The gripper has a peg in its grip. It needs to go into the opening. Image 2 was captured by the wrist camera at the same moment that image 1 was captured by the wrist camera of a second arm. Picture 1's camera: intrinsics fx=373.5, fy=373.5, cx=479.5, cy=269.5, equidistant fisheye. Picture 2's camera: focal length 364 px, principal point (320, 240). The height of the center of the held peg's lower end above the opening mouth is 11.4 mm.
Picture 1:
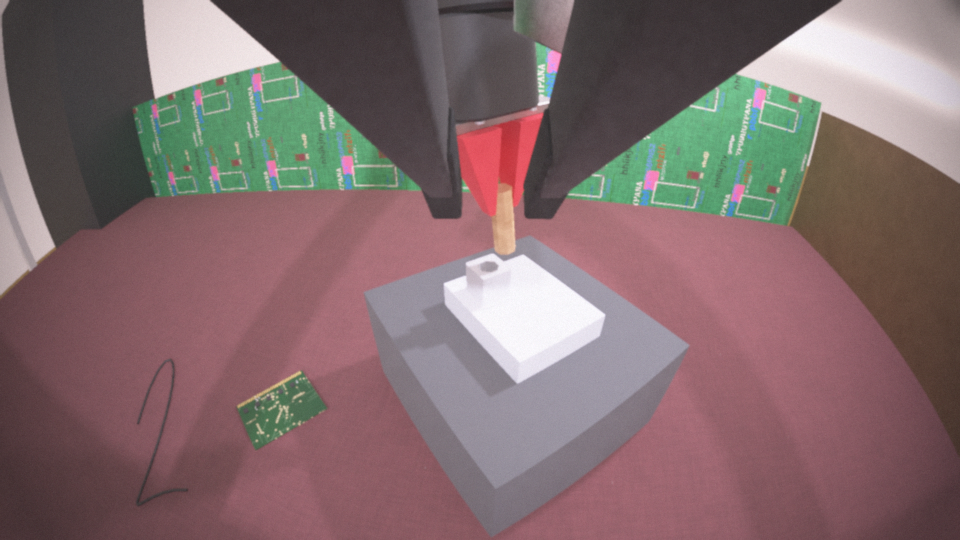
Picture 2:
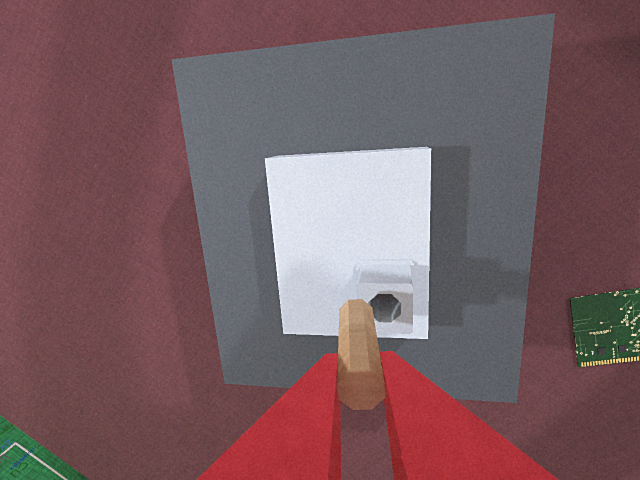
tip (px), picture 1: (505, 248)
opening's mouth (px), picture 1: (488, 266)
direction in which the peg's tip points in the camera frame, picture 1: [0.10, 0.79, 0.61]
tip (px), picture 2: (356, 314)
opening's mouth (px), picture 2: (384, 308)
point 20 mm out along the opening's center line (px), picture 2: (384, 333)
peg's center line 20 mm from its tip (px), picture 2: (358, 342)
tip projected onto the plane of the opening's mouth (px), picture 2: (358, 301)
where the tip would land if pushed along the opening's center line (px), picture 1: (504, 263)
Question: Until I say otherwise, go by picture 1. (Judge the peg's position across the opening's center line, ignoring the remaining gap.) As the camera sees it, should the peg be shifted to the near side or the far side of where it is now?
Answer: the near side
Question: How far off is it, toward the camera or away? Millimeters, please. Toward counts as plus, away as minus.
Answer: -4 mm
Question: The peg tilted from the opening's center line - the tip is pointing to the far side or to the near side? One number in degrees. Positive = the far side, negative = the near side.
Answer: +4
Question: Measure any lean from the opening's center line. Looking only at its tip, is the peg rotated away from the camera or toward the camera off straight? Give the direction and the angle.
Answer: Away from the camera, 4°
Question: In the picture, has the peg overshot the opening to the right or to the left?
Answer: It has overshot to the right.
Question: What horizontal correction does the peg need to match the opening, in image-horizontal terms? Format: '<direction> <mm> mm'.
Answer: left 11 mm
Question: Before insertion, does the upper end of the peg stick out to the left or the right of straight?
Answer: left
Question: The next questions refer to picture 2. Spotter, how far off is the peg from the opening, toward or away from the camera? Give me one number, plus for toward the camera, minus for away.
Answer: +2 mm
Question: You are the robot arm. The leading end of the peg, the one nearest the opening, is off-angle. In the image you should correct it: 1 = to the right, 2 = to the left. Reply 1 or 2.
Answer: 1
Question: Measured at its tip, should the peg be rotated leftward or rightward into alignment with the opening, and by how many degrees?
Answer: Rightward, 7°
